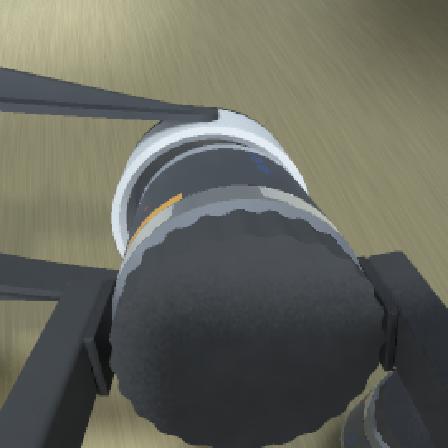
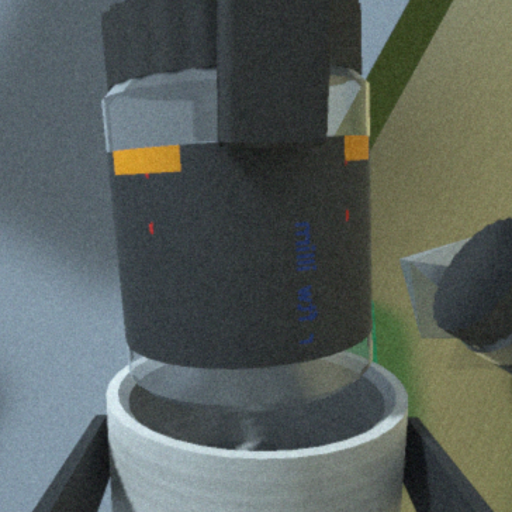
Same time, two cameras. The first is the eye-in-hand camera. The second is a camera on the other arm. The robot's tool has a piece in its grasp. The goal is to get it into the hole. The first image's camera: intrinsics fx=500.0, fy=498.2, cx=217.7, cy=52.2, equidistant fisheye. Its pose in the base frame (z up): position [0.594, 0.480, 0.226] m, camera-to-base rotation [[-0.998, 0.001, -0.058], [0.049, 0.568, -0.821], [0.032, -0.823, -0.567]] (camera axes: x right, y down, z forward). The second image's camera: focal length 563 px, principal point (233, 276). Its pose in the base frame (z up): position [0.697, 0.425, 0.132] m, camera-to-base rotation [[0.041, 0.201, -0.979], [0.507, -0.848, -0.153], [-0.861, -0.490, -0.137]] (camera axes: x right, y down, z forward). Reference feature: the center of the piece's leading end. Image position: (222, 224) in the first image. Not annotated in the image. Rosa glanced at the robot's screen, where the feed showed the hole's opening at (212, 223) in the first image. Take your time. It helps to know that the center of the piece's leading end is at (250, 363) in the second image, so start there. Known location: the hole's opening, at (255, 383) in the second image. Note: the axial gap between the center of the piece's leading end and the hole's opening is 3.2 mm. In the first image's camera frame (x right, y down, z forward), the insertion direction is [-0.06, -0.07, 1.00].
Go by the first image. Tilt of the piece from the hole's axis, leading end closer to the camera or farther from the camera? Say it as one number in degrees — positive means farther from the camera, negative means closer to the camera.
3
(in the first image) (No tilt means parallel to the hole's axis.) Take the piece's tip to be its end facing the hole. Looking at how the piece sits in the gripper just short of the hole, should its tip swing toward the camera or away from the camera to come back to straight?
Its tip should swing 3° toward the camera.
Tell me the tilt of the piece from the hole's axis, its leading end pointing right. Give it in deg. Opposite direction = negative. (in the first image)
-1
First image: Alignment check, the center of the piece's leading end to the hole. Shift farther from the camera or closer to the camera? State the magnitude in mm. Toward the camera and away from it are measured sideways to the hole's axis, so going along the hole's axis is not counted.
Farther, 0.6 mm
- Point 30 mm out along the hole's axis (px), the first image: (218, 271)
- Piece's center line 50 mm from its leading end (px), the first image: (239, 307)
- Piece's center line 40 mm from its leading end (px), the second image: (239, 171)
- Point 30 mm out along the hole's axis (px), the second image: (257, 239)
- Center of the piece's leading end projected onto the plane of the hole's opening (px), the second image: (250, 378)
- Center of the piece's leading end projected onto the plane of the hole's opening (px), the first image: (221, 220)
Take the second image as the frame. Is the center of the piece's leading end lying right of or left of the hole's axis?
Left
